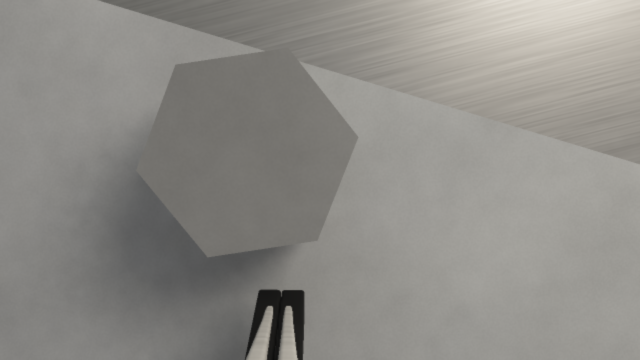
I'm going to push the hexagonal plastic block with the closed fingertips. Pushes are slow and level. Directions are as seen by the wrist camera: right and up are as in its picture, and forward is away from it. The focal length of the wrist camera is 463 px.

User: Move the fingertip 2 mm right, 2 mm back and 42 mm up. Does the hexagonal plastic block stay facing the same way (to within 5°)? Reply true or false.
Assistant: false

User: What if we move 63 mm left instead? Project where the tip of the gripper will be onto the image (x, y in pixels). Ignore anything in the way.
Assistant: (100, 309)
